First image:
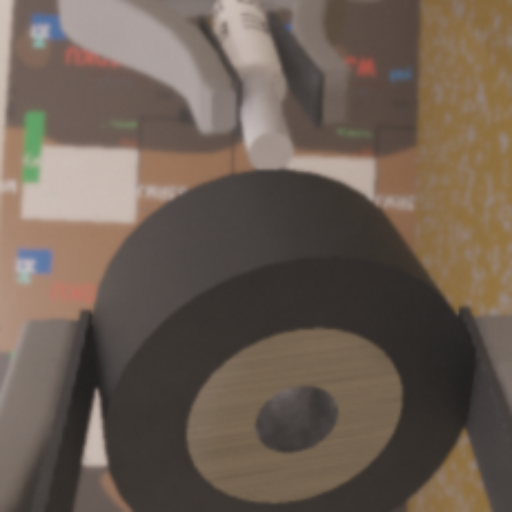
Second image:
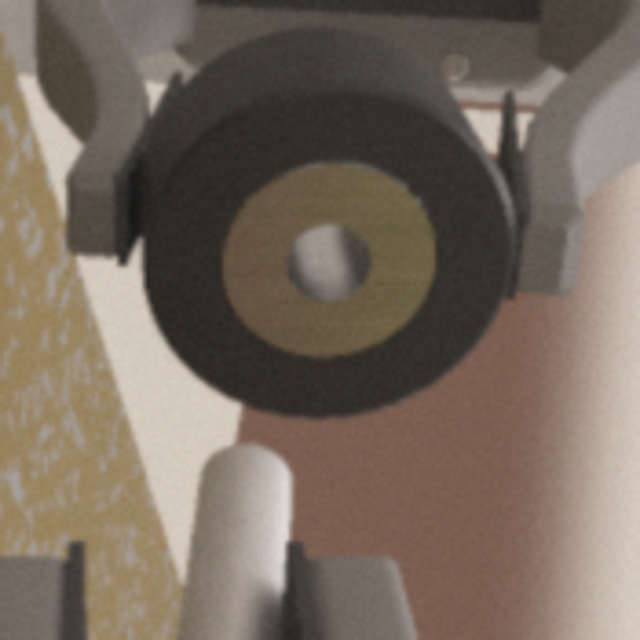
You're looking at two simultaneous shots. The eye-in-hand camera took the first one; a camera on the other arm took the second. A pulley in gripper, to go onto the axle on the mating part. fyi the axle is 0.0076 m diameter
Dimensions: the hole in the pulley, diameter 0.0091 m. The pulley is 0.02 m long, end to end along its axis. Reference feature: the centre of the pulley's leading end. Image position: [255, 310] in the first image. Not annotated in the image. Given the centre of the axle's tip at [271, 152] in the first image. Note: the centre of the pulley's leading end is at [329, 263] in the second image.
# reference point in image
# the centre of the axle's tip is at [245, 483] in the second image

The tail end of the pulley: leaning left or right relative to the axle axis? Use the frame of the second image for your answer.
left
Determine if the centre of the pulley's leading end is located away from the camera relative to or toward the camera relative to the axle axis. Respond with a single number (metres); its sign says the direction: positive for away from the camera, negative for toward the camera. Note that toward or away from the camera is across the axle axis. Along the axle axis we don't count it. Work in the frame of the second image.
0.0003
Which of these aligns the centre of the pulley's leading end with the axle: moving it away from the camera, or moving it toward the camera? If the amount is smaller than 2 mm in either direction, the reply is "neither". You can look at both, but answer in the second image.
neither
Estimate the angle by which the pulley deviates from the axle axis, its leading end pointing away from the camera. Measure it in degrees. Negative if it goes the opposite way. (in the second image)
0
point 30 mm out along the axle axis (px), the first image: [294, 248]
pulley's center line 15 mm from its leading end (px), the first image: [285, 389]
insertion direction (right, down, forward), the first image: [-0.09, -0.45, 0.89]
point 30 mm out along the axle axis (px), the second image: [261, 315]
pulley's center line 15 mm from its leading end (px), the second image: [312, 207]
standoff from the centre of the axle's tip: 0.0435 m
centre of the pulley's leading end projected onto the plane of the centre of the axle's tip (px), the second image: [326, 492]
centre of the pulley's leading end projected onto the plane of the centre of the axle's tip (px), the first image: [231, 155]
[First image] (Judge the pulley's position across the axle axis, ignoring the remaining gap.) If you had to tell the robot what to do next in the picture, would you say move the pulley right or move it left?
I'd say move it right.
